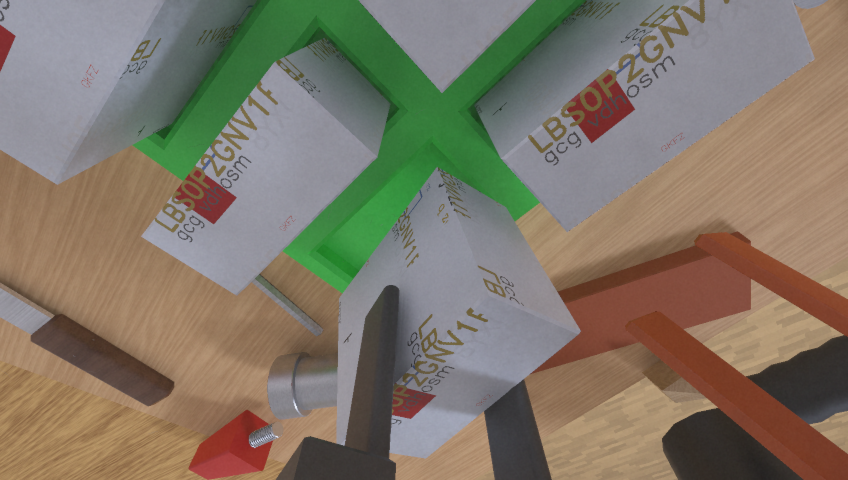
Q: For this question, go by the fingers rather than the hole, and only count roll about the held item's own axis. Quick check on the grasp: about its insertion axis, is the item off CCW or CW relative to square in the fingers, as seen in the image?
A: CW
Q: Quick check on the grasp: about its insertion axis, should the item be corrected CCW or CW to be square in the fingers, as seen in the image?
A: CCW
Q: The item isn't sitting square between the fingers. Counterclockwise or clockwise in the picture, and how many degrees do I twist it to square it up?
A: Counterclockwise, 6°
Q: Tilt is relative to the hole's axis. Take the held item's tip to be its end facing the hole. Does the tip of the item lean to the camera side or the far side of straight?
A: It leans to the camera side, by 5°.
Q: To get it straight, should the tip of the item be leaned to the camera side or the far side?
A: Lean it 5° to the far side.
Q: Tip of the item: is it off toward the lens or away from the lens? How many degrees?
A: Toward the lens, 5°
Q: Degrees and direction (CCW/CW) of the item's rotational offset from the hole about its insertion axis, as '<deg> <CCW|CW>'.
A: 11 CCW
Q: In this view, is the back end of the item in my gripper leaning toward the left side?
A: No
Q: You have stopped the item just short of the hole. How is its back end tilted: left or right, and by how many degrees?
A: Right, 9°
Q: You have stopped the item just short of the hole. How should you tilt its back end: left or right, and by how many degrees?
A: Left, 9°
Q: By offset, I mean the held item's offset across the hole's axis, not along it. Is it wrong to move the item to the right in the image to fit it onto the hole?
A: Yes
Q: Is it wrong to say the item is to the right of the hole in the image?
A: No
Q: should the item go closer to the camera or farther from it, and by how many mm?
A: farther from the camera, 2.8 mm
